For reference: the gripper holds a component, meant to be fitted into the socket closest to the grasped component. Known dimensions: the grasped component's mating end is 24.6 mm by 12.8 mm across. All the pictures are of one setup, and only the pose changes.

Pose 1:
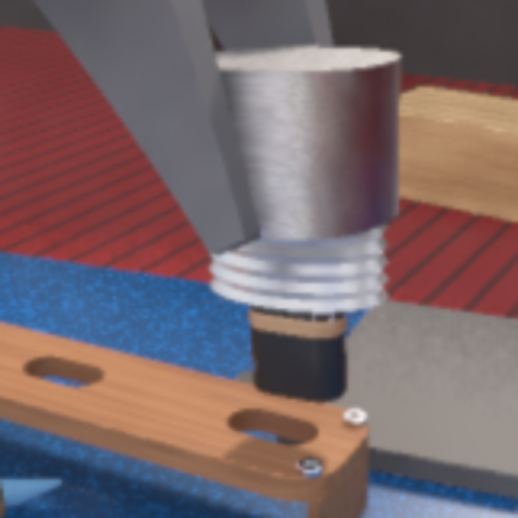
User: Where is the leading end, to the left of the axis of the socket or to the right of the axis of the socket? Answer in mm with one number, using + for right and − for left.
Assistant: 6.8

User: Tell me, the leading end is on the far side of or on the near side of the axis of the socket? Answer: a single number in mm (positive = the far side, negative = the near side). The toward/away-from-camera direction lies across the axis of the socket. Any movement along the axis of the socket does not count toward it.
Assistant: -2.5

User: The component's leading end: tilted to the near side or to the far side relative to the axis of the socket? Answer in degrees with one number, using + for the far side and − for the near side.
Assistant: -5

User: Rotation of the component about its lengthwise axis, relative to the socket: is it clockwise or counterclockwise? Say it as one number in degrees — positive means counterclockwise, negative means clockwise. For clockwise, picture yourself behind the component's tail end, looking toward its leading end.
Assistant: 0

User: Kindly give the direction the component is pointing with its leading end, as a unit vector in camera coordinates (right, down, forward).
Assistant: [0.01, 0.95, 0.32]

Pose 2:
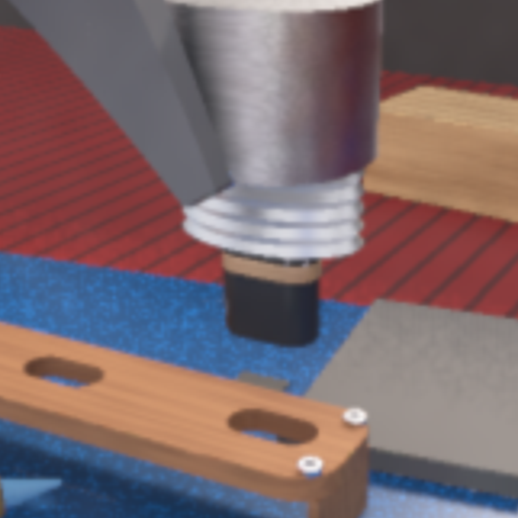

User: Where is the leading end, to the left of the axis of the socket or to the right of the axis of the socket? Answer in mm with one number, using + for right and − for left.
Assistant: 0.0

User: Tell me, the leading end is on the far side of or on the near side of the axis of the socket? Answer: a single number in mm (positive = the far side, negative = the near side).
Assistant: 0.0

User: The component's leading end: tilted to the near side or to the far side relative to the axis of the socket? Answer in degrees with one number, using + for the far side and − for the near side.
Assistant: 0

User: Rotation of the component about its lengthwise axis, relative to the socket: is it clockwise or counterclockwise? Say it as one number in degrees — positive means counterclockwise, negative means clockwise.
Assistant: 0

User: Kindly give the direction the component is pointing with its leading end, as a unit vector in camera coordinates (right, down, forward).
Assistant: [-0.01, 0.92, 0.40]

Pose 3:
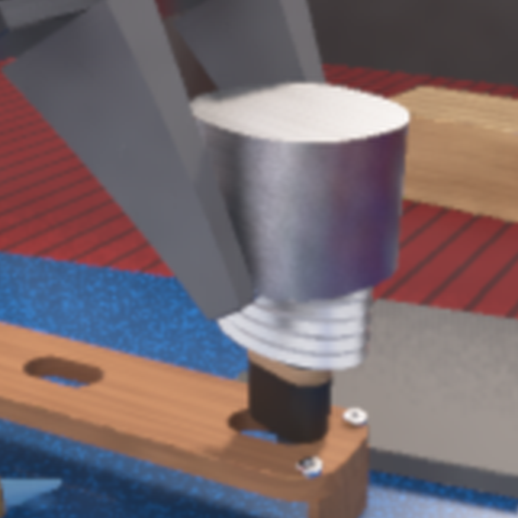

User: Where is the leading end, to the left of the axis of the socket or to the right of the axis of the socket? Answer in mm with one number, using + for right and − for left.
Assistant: 4.0

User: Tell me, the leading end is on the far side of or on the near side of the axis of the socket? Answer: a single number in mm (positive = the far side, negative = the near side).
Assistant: -0.9

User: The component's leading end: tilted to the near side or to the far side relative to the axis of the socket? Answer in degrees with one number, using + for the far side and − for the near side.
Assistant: 1

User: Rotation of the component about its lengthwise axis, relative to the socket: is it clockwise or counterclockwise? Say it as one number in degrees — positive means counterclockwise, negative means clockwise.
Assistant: -20

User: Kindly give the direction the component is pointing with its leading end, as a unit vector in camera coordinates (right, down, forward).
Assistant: [-0.04, 0.91, 0.42]

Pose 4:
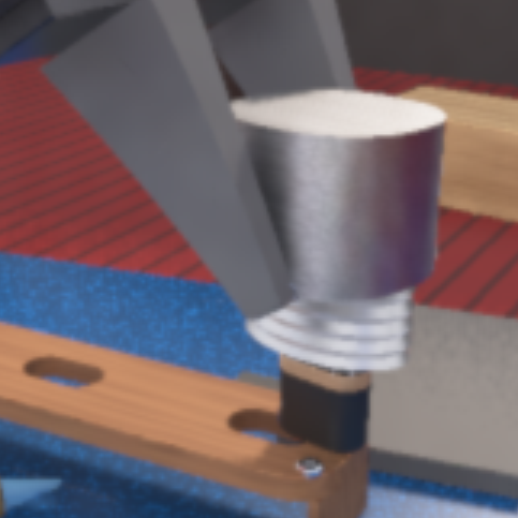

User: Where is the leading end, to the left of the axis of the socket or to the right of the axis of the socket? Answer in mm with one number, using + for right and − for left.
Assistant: 12.6

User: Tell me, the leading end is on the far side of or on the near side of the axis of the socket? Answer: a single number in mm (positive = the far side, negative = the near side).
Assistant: -6.6

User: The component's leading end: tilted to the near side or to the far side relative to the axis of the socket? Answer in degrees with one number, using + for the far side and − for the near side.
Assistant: -2

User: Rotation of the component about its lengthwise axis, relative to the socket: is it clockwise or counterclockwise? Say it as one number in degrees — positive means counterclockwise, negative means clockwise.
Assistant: -13

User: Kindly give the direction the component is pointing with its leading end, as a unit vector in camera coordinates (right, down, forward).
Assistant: [-0.03, 0.93, 0.37]

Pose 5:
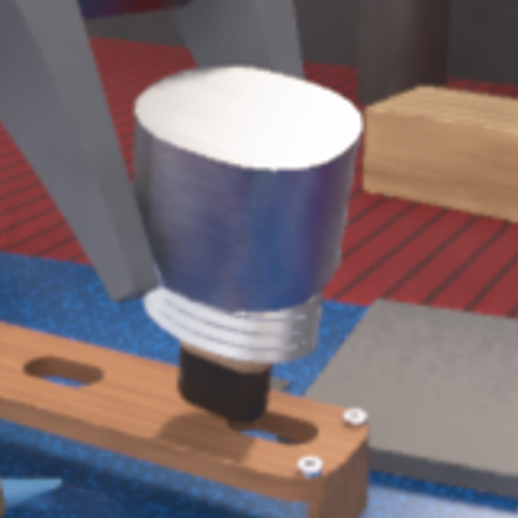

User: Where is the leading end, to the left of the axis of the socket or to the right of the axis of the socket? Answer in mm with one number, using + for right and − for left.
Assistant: -12.8

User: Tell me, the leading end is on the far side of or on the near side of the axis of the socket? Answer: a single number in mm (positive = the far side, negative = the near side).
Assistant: 6.3

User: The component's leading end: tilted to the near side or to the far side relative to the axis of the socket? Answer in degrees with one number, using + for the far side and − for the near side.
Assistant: 11

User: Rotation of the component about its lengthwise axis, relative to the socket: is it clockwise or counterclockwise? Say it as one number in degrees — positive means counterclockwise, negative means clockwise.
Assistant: 2

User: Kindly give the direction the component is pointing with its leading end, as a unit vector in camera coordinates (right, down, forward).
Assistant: [-0.13, 0.82, 0.56]

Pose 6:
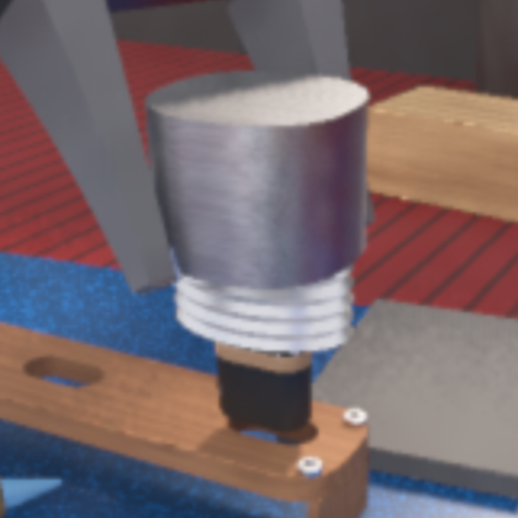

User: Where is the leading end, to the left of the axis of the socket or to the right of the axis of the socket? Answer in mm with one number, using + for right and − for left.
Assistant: -1.8

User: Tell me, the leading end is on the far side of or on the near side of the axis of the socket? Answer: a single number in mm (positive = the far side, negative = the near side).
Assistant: -2.8

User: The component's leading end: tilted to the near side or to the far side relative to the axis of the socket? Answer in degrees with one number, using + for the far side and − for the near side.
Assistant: 1

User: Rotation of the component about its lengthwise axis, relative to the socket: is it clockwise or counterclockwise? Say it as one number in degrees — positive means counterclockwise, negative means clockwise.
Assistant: 1

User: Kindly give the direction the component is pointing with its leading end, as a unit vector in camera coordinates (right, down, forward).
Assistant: [0.00, 0.91, 0.42]

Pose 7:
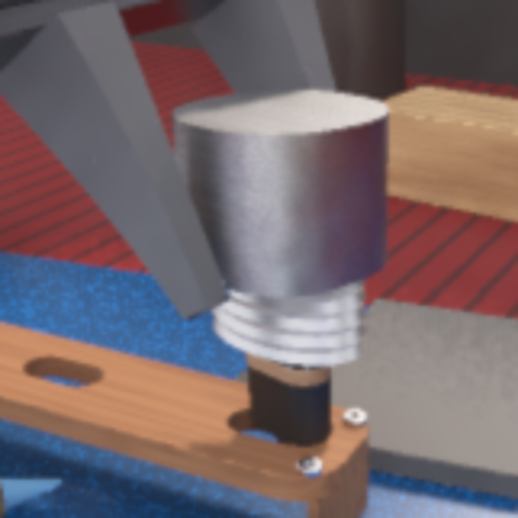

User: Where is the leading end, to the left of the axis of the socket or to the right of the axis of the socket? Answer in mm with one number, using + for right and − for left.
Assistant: 4.6

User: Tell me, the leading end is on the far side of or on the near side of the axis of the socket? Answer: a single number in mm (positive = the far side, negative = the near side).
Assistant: -1.9

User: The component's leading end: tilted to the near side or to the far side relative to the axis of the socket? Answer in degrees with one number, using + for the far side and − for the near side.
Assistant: -2

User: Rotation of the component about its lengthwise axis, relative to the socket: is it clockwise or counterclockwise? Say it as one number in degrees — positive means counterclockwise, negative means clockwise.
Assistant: -20

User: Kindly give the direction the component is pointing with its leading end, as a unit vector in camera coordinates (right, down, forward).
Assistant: [0.02, 0.93, 0.37]
